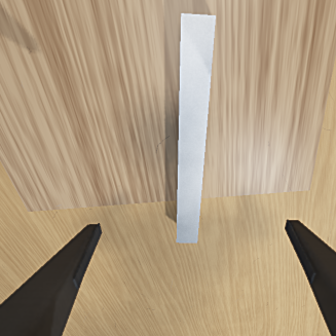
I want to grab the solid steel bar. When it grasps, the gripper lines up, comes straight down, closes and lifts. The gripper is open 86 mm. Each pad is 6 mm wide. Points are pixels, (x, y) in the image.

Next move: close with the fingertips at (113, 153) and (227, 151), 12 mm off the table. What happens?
It's held firmly, and lifts cleanly.
